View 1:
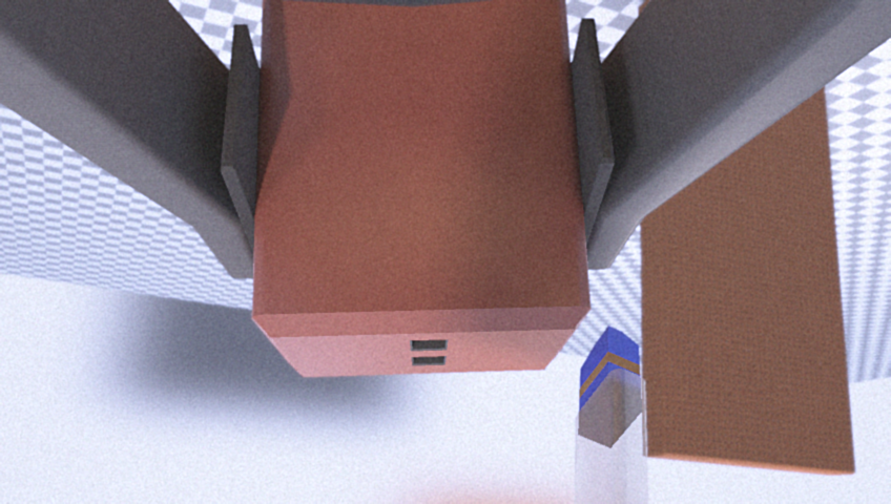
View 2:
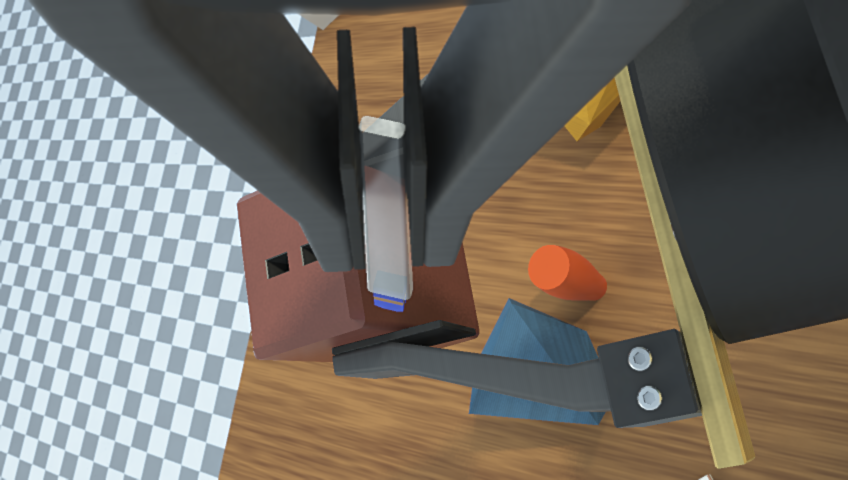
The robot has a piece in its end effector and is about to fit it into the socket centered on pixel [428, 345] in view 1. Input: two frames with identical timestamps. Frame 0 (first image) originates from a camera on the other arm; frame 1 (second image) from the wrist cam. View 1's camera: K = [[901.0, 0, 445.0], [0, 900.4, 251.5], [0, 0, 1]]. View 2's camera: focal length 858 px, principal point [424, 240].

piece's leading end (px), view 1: [608, 336]
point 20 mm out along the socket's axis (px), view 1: [433, 501]
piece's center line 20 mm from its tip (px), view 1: [610, 480]
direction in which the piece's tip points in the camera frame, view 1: [0.14, -0.58, 0.80]
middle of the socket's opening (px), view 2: [313, 251]
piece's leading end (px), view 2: [391, 306]
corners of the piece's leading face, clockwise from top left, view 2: [386, 301], [398, 304], [396, 311], [384, 308]
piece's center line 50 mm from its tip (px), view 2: [385, 186]
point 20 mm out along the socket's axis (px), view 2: [251, 239]
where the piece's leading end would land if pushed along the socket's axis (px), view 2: [402, 307]
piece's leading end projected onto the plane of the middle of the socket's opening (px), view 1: [605, 301]

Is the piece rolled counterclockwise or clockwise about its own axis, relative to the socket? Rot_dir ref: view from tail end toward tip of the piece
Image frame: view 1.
clockwise

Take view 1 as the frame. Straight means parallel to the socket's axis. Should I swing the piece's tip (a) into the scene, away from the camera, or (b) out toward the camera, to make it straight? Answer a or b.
b

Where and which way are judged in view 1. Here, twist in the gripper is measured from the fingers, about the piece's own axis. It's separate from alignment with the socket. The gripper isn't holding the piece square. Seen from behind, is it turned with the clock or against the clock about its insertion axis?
It's turned with the clock.

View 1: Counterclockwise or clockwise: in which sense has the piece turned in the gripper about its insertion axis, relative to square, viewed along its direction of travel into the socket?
Clockwise

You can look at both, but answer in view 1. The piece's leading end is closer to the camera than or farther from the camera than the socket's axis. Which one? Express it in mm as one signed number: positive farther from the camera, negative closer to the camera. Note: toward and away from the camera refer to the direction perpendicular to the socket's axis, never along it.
-20.2

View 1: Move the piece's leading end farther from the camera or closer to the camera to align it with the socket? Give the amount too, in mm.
farther, 20.2 mm

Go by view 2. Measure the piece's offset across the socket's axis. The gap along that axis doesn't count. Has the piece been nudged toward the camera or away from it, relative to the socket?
Toward it

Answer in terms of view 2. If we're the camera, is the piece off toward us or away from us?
toward us
